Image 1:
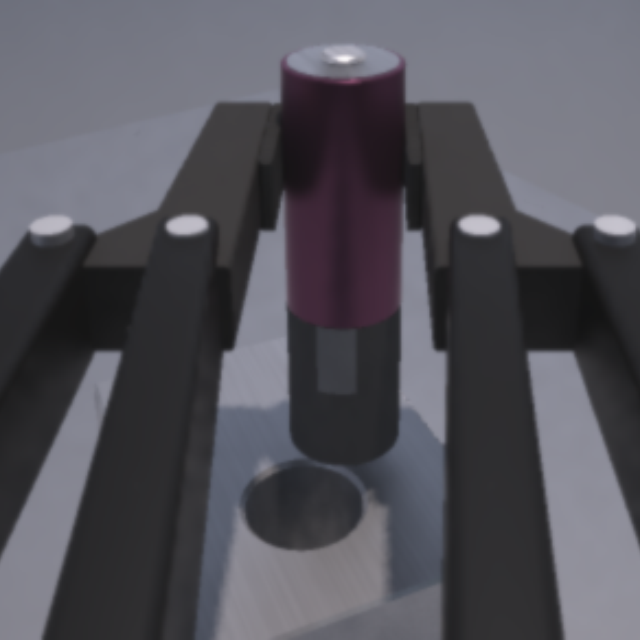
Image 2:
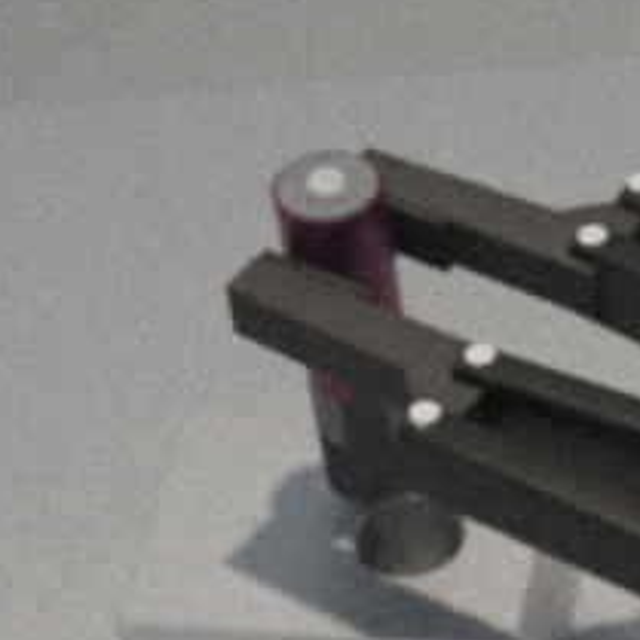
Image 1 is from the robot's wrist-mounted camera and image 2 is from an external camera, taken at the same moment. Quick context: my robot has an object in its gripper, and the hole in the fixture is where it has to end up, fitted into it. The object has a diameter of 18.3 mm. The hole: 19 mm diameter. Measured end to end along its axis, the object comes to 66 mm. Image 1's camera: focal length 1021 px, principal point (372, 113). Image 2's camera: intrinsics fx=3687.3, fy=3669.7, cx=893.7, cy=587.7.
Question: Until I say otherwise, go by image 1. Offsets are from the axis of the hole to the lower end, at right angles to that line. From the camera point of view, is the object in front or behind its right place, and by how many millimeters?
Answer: Behind, 10 mm
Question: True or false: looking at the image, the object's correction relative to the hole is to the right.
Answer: False
